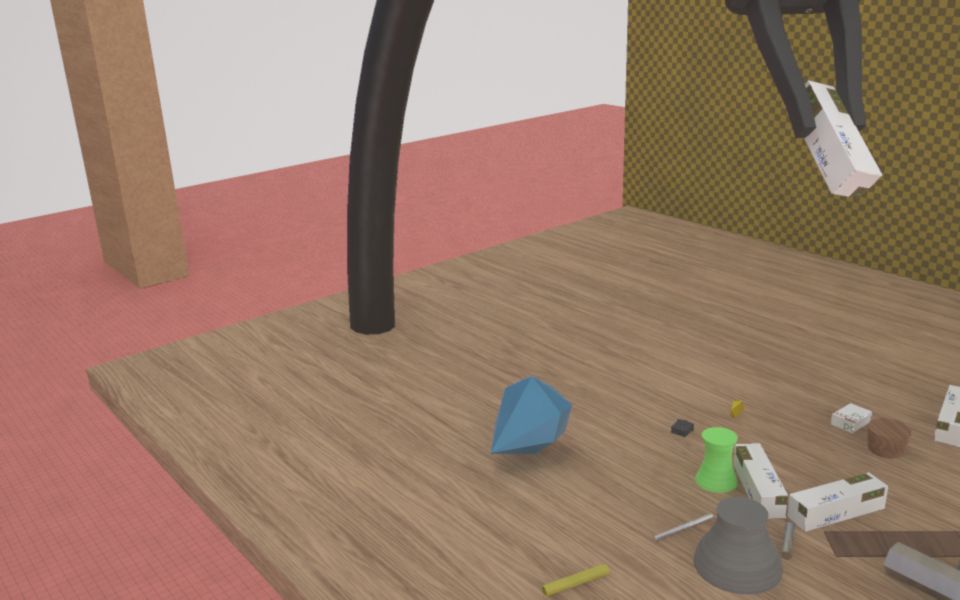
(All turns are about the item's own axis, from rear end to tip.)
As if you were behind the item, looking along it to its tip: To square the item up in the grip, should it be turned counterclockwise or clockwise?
Clockwise
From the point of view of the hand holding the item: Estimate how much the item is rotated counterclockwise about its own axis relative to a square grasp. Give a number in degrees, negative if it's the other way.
18
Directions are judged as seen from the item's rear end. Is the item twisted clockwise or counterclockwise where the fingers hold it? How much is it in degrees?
18° counterclockwise
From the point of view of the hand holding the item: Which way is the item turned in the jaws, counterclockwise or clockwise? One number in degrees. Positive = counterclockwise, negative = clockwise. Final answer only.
18
